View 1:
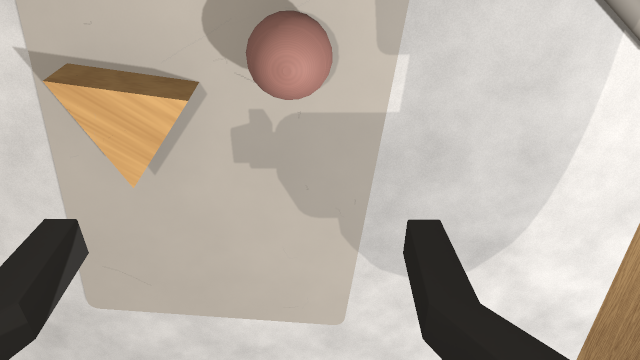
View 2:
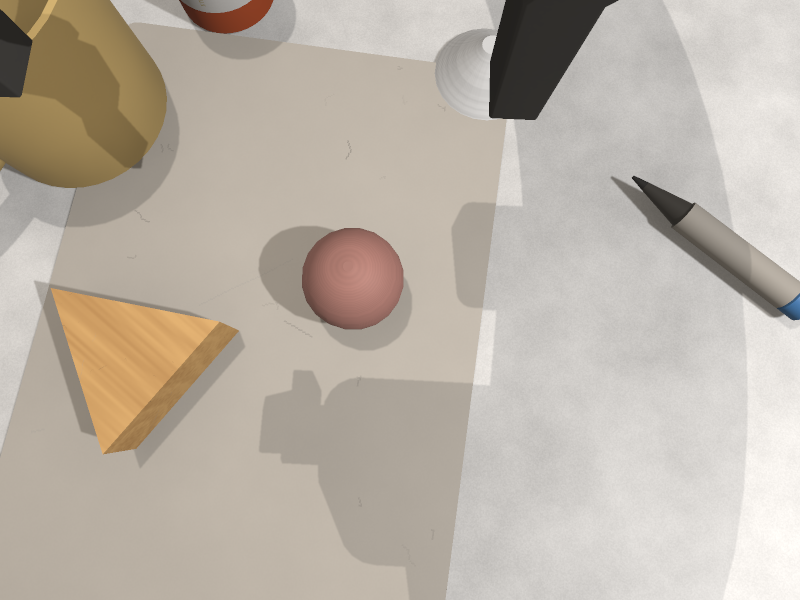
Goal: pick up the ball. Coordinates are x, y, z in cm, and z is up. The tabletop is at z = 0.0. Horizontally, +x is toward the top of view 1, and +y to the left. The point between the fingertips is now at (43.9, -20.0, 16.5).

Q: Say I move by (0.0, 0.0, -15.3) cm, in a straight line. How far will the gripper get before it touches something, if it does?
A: All the way

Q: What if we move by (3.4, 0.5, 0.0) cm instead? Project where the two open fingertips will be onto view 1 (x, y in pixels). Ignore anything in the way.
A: (14, 108) and (398, 110)

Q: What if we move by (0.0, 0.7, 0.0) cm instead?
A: (54, 236) and (376, 237)

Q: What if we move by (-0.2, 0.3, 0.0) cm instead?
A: (72, 244) and (390, 245)

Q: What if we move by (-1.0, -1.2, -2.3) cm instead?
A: (164, 212) and (429, 212)
